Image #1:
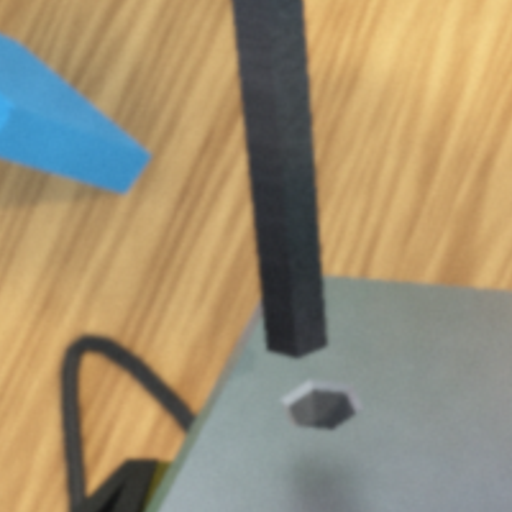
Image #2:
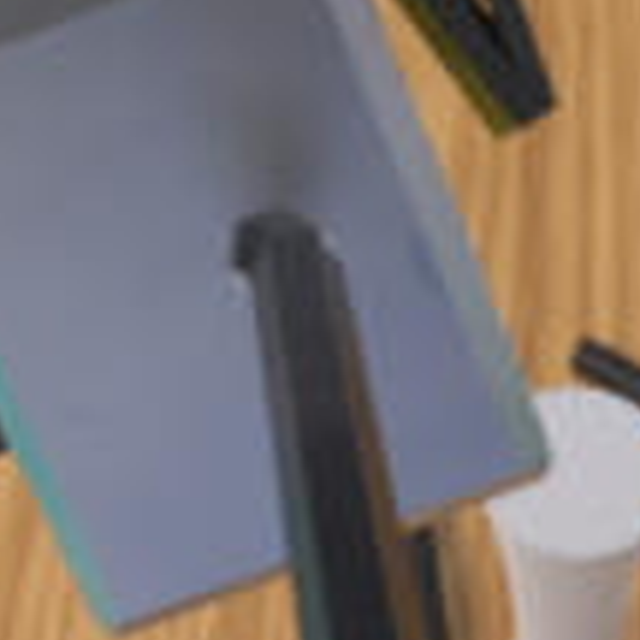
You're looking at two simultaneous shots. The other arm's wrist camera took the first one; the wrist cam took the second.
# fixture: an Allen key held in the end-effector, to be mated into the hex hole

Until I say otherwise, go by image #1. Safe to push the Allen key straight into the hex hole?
No. Roll the Allen key 14 deg anticlockwise, as seen from its rear end. Move the Allen key 2 mm to the right and 1 mm away from the viewer. Then push it straight in.
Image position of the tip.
(297, 341)
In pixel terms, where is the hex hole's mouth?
(321, 404)
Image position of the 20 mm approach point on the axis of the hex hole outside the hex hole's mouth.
(306, 201)
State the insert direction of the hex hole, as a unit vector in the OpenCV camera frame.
[0.04, 0.86, 0.50]
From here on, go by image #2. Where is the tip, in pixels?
(295, 270)
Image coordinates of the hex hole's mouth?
(278, 254)
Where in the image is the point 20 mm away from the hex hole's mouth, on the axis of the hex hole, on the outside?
(299, 380)
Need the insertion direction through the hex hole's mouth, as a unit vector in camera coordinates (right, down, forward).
[0.02, -0.35, 0.93]
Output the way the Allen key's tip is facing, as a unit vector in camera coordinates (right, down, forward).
[0.02, -0.35, 0.93]
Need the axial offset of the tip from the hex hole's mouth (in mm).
7 mm
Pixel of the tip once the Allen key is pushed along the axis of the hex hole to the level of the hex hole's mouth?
(287, 227)
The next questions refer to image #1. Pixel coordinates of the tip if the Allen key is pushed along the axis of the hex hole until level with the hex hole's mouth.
(303, 413)
